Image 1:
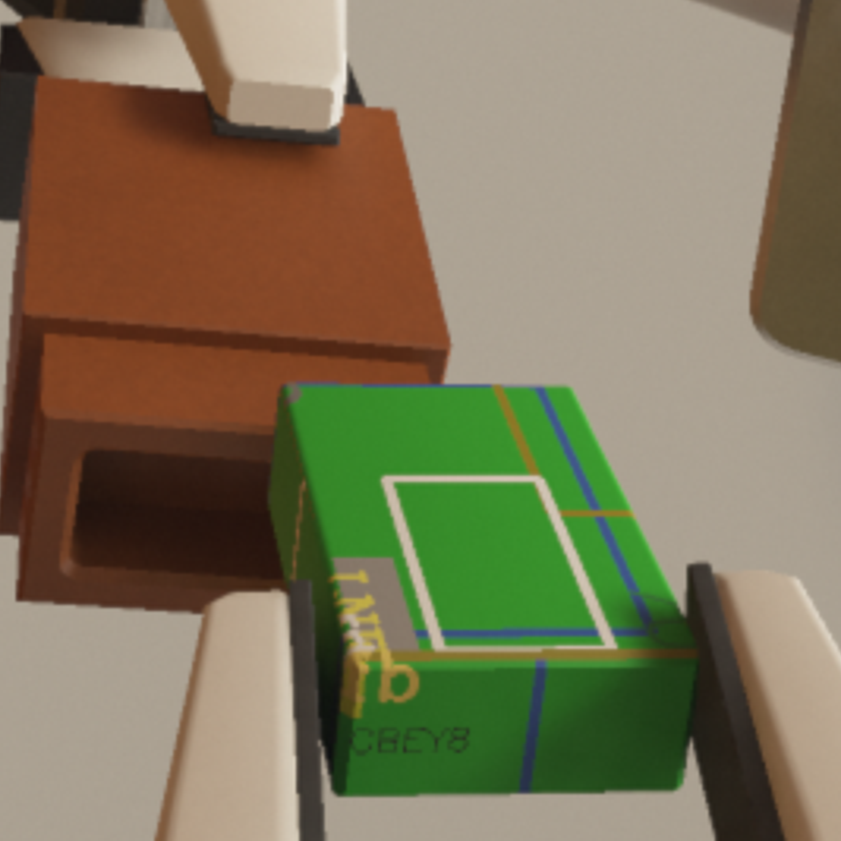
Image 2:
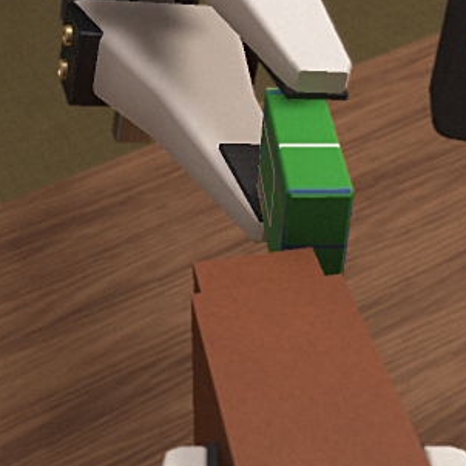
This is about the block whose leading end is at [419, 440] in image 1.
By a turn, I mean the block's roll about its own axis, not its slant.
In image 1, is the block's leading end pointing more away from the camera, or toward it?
away
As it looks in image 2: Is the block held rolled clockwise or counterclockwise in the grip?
counterclockwise
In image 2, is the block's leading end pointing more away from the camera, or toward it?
toward
